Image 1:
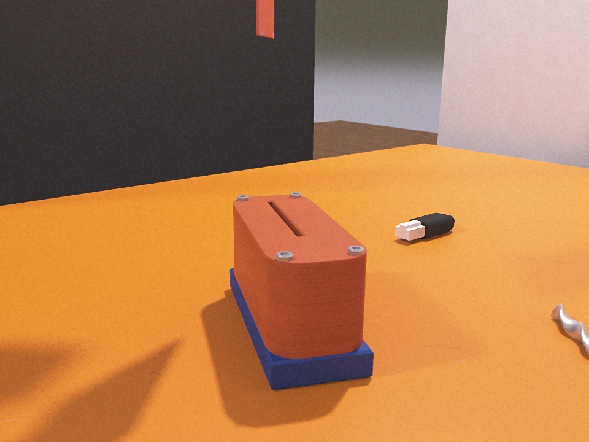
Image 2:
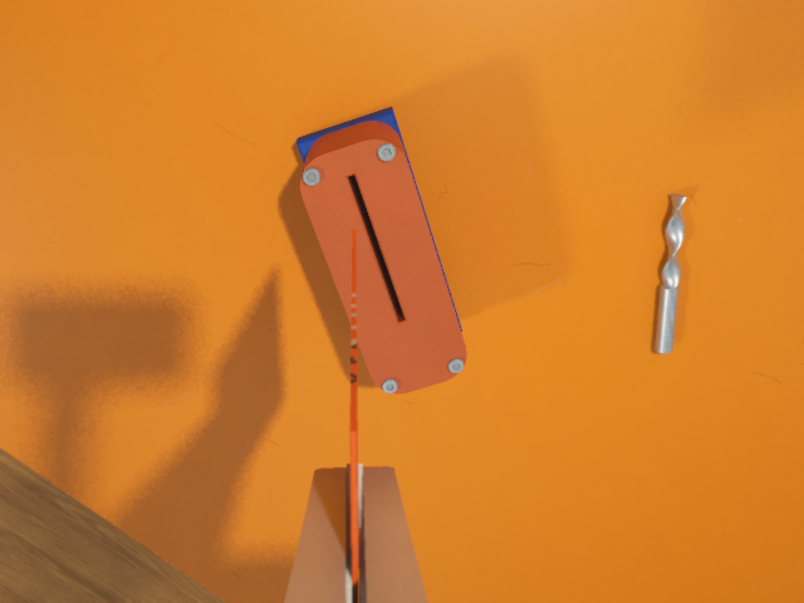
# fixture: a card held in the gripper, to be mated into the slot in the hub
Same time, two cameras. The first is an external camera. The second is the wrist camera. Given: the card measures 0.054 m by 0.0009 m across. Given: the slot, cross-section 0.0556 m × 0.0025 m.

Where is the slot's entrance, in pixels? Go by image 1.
(283, 216)
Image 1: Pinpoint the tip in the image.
(266, 37)
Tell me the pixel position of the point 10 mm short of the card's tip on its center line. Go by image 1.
(266, 10)
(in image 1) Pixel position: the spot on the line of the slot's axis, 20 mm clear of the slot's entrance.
(284, 169)
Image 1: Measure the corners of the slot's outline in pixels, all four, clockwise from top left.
(267, 200), (272, 200), (304, 235), (298, 236)
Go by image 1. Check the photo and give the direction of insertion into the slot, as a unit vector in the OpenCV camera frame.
[-0.01, 0.96, 0.28]
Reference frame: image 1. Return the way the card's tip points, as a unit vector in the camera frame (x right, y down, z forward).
[-0.01, 0.96, 0.28]
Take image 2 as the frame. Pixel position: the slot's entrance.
(377, 252)
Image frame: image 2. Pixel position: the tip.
(355, 332)
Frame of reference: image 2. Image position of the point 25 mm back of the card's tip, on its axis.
(355, 382)
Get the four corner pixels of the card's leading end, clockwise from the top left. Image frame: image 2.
(352, 234), (356, 234), (357, 420), (354, 420)
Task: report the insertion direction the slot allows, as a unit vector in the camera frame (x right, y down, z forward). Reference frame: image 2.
[-0.06, -0.41, 0.91]
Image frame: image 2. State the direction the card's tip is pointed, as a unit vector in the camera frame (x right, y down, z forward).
[-0.06, -0.41, 0.91]
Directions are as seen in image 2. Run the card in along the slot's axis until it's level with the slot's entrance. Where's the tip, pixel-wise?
(355, 240)
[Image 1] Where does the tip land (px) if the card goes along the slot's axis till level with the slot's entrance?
(267, 213)
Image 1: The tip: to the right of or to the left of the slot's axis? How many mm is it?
7 mm left
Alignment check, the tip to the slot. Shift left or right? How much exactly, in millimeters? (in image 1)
7 mm right
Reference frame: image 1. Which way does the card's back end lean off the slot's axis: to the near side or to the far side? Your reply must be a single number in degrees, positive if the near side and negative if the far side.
0
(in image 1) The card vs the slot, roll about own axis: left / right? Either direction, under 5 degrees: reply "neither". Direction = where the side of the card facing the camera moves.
Left
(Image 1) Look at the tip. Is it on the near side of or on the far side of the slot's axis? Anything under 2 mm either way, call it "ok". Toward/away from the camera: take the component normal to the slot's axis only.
Far side
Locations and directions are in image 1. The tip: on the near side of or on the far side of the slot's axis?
Far side
